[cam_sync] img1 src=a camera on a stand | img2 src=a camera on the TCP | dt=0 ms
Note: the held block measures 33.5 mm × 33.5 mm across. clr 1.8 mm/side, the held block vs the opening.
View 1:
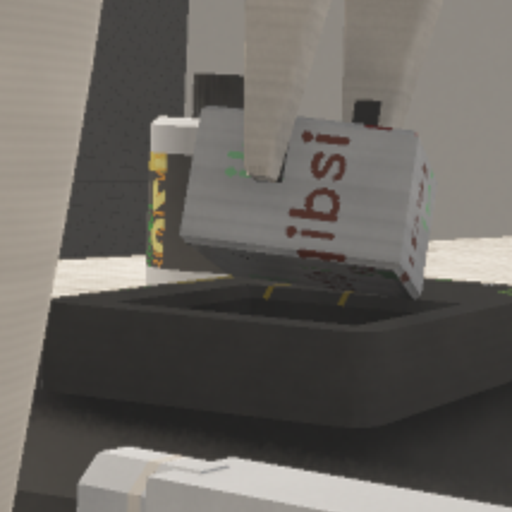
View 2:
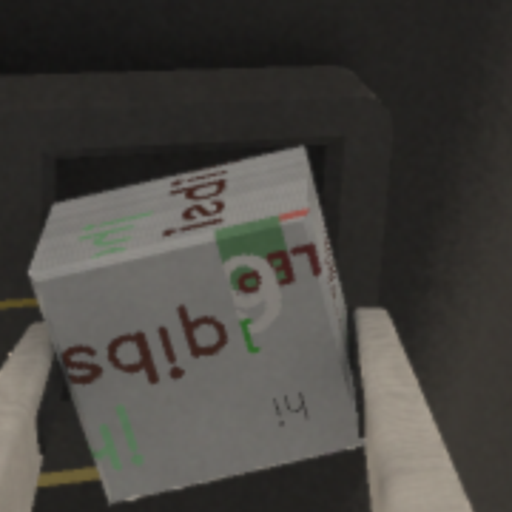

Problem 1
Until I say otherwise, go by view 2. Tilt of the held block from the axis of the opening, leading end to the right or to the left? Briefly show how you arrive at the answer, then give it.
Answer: Leading end at (212, 282)
20 mm back along its center line: (205, 360)
If it were straight, that would be at (246, 358)
The difference has a component of 38.0 px to the left
At about 8.36 px/mm, that's 38.0 / 8.36 = 4.5 mm
Its back end leans asin(4.5 / 20) = 13° that way, so its leading end points to the right
=> right

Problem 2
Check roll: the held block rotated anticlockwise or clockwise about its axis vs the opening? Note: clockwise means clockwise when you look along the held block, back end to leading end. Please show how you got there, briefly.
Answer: Across its leading end, its midline runs from (98, 309) to (325, 256)
Matched to the opening, that would run from (93, 278) to (328, 286)
So it's rolled about 17° anticlockwise
=> anticlockwise

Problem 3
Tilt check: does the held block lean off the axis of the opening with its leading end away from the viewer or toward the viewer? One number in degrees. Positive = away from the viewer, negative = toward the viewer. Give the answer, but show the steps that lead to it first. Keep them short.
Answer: Leading end at (212, 282)
20 mm back along its center line: (205, 360)
If it were straight, that would be at (246, 358)
The difference has a component of 13.0 px toward the viewer
At about 6.89 px/mm, that's 13.0 / 6.89 = 1.9 mm
Its back end leans asin(1.9 / 20) = 5° that way, so its leading end points away from the viewer
=> +5

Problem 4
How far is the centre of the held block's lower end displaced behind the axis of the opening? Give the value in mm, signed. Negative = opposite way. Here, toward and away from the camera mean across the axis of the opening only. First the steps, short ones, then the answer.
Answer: View 2: leading end at (212, 282), opening at (194, 279)
View 1: leading end at (306, 272), opening at (296, 302)
Let g be the gap along the axis, d the offset away from view 2's camera, and s the offset to the right in view 2
s ≈ 2.0 mm
In view 2 it looks 1.3 mm out along the axis: 0.5 g + 0.87 d - 0.01 s = 1.3
In view 1 it looks 4.8 mm out along the axis: 0.99 g + 0.01 d - 0.11 s = 4.8
Solving: g = 5.1 mm, d = -1.4 mm
=> -1.4

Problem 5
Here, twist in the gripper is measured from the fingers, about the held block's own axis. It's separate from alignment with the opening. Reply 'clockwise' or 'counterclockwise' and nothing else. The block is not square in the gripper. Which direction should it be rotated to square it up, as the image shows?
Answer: clockwise

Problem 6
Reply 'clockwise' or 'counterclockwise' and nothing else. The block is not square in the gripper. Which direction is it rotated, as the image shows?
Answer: counterclockwise
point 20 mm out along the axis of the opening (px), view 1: (302, 177)
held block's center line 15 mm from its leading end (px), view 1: (320, 180)
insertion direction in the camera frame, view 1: [-0.05, 1.00, 0.06]
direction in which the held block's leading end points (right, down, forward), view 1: [-0.14, 0.97, -0.18]
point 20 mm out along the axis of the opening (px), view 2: (226, 353)
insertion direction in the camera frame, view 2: [-0.32, -0.35, 0.88]
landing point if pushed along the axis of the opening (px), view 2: (204, 265)
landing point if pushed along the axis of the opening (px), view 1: (304, 304)

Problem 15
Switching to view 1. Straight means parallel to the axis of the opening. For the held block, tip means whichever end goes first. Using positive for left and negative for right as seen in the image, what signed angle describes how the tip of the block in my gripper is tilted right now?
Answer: 6°

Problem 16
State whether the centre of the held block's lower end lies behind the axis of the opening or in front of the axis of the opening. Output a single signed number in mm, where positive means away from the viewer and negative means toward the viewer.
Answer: -2.1

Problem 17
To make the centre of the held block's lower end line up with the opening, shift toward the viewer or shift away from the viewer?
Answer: away

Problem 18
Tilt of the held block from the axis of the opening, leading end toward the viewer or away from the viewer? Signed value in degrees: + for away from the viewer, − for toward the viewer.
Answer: -13

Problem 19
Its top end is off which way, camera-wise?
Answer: Away from the camera.
